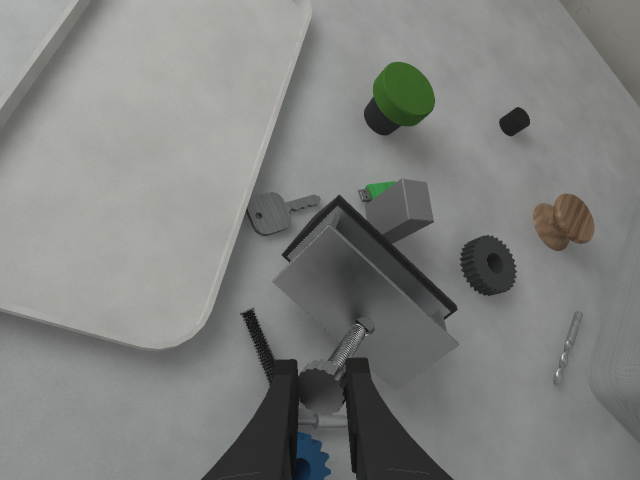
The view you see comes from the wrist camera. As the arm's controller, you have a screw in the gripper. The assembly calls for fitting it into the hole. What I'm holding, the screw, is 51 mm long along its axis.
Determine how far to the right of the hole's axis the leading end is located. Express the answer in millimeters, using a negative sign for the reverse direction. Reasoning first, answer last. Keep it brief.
Leading end at [358, 331], hole at [364, 326]
Gap along the axis ≈ 2.6 mm
Pushed straight in, it lands at [358, 328]
Its miss has a component of 5.4 px to the left
Scale that way ≈ 2.12 px/mm
Offset = 5.4 / 2.12 = 2.5 mm
So: -2.5
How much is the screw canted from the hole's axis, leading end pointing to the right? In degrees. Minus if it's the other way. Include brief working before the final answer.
Leading end at [358, 331]
50 mm back along its center line: [319, 391]
If it were straight, that would be at [346, 407]
The difference has a component of 29.0 px to the left
At about 2.78 px/mm, that's 29.0 / 2.78 = 10.4 mm
Its tail end leans asin(10.4 / 50) = 12° that way, so its leading end points to the right
So: 12
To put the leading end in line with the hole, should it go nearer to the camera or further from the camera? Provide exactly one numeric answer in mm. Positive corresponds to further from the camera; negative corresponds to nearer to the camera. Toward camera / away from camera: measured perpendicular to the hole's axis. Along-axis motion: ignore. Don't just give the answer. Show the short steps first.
Leading end at [358, 331], hole at [364, 326]
Gap along the axis ≈ 2.6 mm
Pushed straight in, it lands at [358, 328]
Its miss has a component of 2.7 px further from the camera
Scale that way ≈ 1.81 px/mm
Offset = 2.7 / 1.81 = 1.5 mm
So: -1.5
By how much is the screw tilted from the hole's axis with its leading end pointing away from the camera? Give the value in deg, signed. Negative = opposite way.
5
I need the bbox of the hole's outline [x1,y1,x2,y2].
[354, 318, 373, 334]
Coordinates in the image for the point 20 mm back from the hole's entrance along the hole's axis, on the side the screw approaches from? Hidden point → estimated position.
[361, 351]
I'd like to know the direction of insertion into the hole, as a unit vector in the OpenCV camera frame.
[0.16, -0.35, 0.92]
